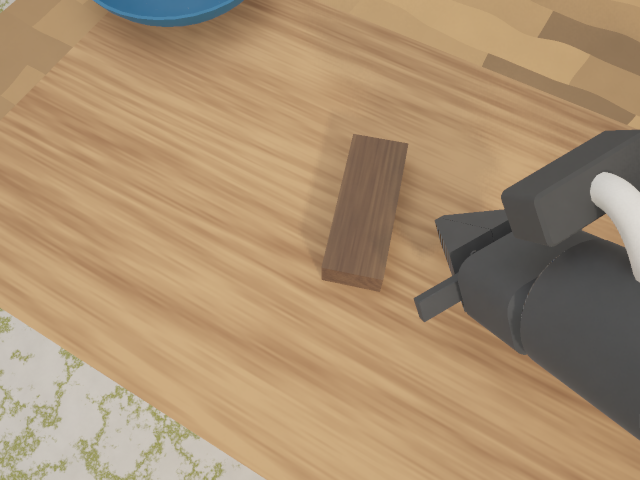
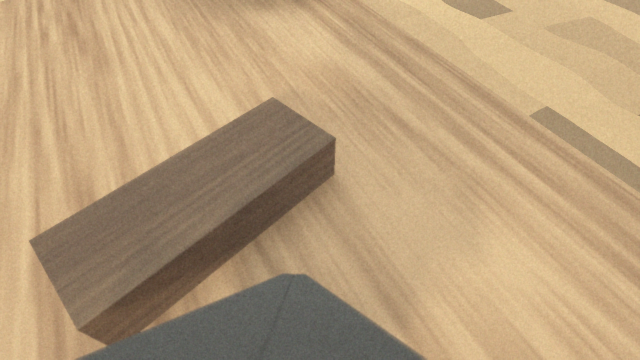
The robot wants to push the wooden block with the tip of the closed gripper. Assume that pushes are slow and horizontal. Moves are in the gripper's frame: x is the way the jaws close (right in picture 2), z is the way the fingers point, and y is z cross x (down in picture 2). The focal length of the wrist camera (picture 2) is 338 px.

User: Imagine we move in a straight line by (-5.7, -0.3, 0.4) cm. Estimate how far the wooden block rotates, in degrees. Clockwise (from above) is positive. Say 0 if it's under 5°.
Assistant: 18

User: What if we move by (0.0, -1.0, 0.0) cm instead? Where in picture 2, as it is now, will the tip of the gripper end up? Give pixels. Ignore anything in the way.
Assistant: (294, 269)
